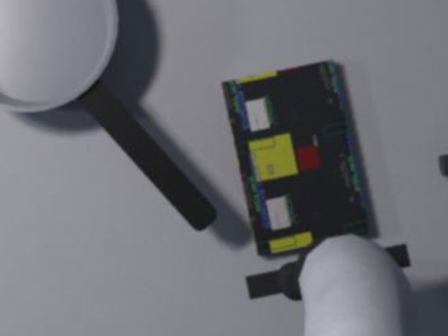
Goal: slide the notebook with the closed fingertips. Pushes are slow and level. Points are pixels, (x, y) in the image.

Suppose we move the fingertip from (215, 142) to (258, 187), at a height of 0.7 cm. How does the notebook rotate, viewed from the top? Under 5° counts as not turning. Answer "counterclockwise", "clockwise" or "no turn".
counterclockwise
